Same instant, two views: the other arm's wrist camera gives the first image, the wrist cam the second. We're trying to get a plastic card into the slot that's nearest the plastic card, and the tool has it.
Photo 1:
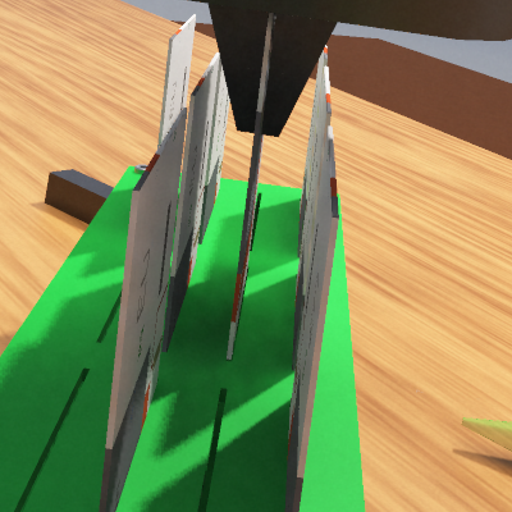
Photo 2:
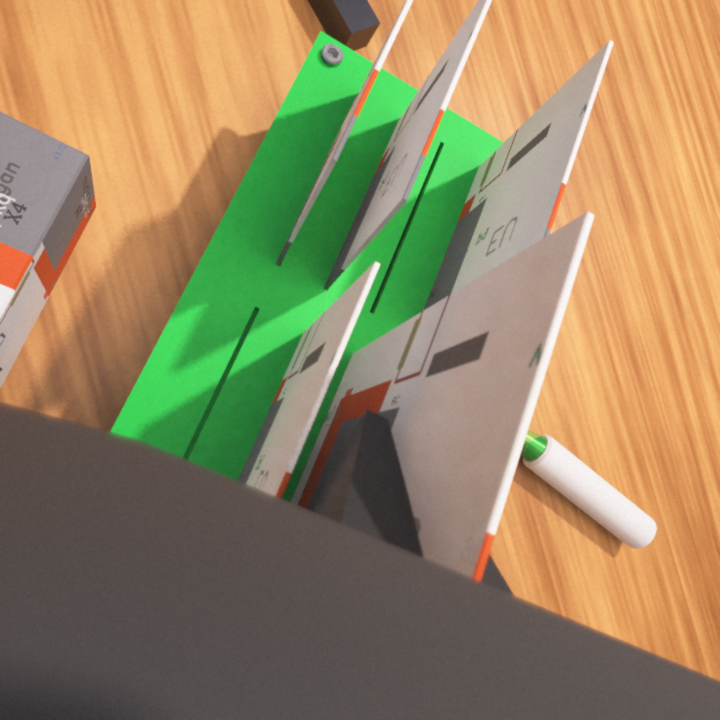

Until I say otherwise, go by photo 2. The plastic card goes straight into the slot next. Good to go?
Yes. It's lined up and straight, so push it straight in.
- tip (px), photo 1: (238, 308)
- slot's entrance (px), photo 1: (238, 308)
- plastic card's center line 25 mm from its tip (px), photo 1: (251, 198)
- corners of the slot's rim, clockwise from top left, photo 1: (243, 267), (248, 268), (232, 359), (226, 358)
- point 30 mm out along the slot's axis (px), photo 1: (255, 177)
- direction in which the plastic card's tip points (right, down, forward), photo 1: [-0.11, 0.98, 0.16]
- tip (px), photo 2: (310, 458)
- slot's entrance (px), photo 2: (311, 458)
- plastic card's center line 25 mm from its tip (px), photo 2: (340, 457)
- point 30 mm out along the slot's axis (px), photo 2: (347, 457)
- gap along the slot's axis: 0 mm
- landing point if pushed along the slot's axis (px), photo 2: (310, 458)
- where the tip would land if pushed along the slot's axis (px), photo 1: (238, 308)
